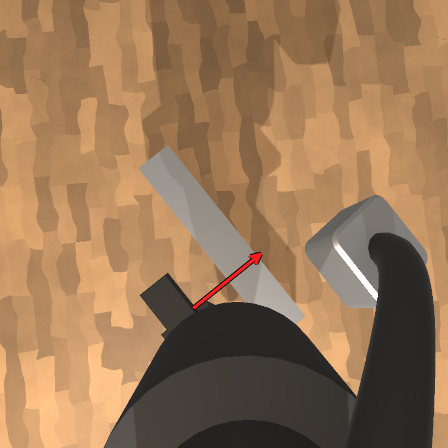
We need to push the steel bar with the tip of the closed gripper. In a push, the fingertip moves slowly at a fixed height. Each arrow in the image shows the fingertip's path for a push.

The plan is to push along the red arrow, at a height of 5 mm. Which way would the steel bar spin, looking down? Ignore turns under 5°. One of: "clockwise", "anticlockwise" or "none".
anticlockwise
